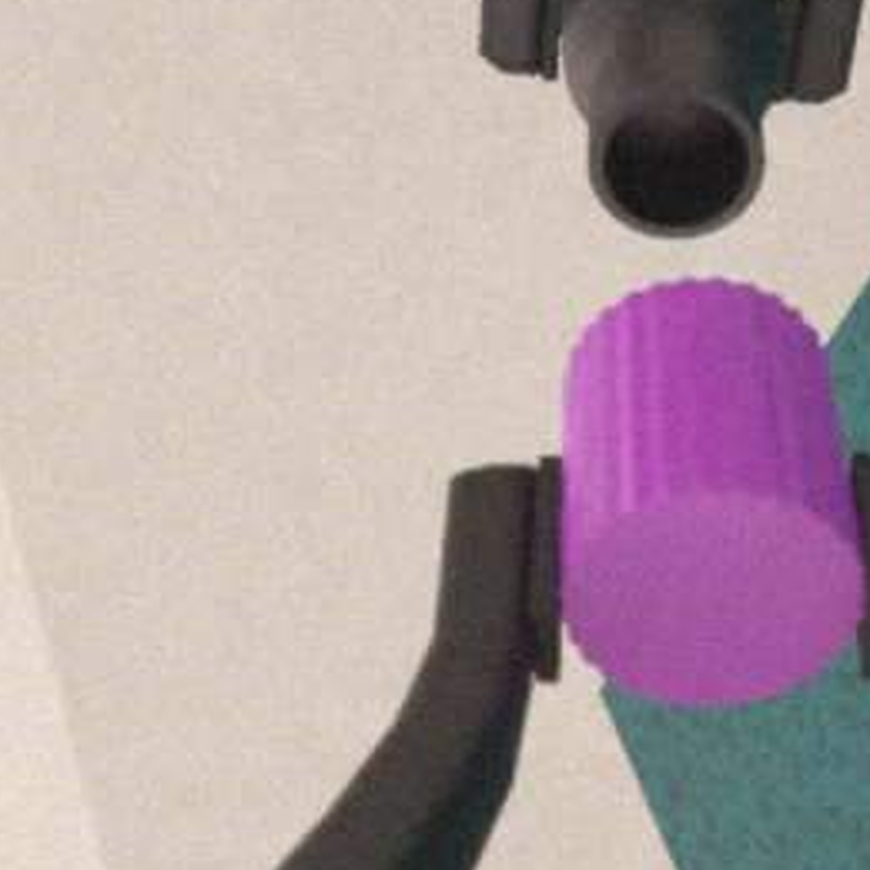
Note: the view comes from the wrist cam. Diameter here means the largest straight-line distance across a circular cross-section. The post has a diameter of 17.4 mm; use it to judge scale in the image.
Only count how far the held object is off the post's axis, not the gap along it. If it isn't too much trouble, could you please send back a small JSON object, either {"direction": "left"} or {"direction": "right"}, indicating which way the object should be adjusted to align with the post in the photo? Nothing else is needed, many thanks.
{"direction": "left"}

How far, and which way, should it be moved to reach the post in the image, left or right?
1.3 mm left

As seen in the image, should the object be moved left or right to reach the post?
Left

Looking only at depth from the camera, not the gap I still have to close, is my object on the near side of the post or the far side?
It's on the far side.

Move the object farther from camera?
No

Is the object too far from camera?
Yes
